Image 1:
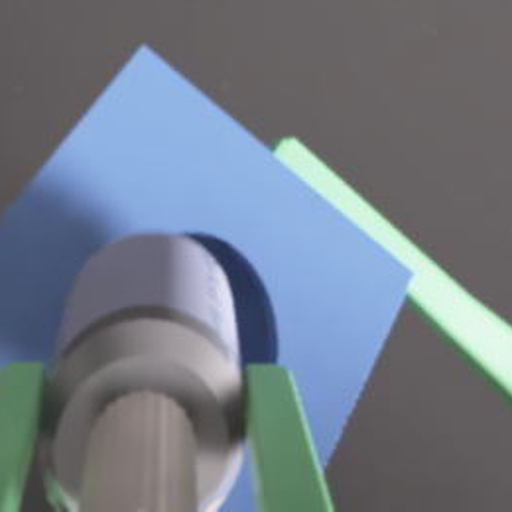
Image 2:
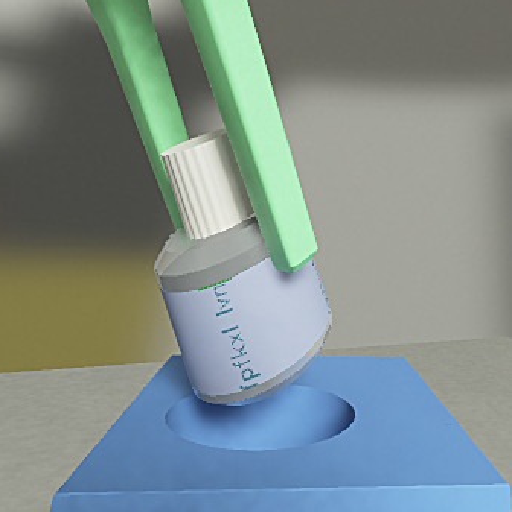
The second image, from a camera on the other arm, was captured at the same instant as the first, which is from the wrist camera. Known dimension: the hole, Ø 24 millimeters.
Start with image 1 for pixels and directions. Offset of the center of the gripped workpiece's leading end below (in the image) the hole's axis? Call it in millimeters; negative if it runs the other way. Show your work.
Leading end at [150, 306], hole at [186, 341]
Gap along the axis ≈ 4.5 mm
Pushed straight in, it lands at [150, 304]
Its miss has a component of 36.4 px toward the top of the picture
Scale that way ≈ 9.73 px/mm
Offset = 36.4 / 9.73 = 3.7 mm
=> -3.7

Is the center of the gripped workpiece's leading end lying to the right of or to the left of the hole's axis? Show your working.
Leading end at [150, 306], hole at [186, 341]
Gap along the axis ≈ 4.5 mm
Pushed straight in, it lands at [150, 304]
Its miss has a component of 36.8 px to the left
Scale that way ≈ 7.67 px/mm
Offset = 36.8 / 7.67 = 4.8 mm
=> Left

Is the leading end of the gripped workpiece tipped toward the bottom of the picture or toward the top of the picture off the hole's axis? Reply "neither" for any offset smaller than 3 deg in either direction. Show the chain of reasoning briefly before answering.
Leading end at [150, 306]
20 mm back along its center line: [142, 441]
If it were straight, that would be at [147, 313]
The difference has a component of 131.3 px toward the bottom of the picture
At about 13.28 px/mm, that's 131.3 / 13.28 = 9.9 mm
Its rear end leans asin(9.9 / 20) = 30° that way, so its leading end points toward the top of the picture
=> Up

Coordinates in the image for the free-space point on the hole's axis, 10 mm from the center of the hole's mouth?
[188, 348]

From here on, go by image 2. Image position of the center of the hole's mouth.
[262, 411]

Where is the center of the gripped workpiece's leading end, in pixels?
[268, 358]

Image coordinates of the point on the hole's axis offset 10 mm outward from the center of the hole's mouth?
[270, 322]

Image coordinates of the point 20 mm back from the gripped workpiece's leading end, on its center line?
[225, 225]

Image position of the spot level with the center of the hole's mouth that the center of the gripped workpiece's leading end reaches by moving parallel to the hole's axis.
[265, 396]
